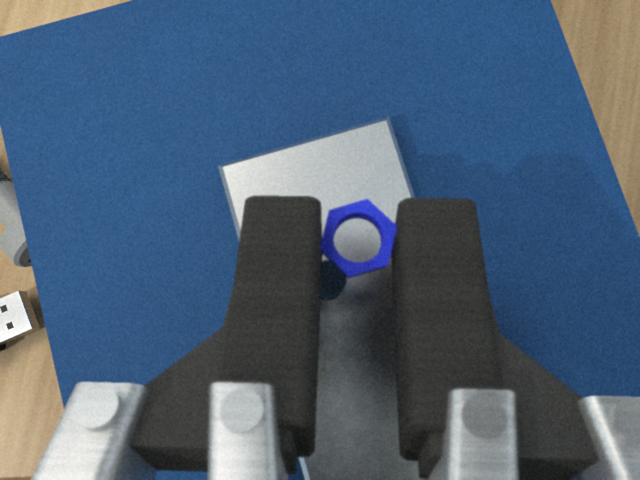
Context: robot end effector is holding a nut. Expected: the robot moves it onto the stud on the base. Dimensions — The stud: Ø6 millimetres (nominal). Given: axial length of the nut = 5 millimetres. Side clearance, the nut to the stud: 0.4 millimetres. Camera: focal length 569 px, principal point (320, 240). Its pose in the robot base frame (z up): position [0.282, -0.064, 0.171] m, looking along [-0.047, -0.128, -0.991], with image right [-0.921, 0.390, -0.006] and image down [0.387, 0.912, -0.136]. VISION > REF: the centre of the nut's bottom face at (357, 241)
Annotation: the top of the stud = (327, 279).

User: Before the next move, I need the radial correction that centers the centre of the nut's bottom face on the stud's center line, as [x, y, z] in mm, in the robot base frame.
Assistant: [6.0, 3.0, 0.0]

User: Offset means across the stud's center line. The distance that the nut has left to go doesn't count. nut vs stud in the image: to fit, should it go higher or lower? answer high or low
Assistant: low

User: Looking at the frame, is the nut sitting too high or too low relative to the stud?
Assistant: Too high
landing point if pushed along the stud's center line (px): (355, 245)

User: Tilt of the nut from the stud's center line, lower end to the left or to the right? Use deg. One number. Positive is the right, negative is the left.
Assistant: 1.6

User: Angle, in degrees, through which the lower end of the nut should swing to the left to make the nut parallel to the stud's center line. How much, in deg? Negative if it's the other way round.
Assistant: 1.6
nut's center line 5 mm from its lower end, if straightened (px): (359, 236)
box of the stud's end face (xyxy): [308, 260, 346, 297]

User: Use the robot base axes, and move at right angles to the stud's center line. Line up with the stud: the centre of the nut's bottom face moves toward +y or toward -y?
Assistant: +y

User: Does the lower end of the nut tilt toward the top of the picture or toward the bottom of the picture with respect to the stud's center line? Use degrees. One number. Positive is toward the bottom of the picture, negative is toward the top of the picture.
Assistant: -0.7

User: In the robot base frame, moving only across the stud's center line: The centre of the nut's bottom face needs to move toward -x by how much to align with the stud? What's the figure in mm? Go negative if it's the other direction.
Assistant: -6.0

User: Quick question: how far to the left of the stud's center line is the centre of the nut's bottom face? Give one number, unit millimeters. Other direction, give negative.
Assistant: -4.3

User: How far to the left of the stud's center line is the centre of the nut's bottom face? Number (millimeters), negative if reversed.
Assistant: -4.3
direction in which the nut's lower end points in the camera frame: [0.03, 0.12, 0.99]
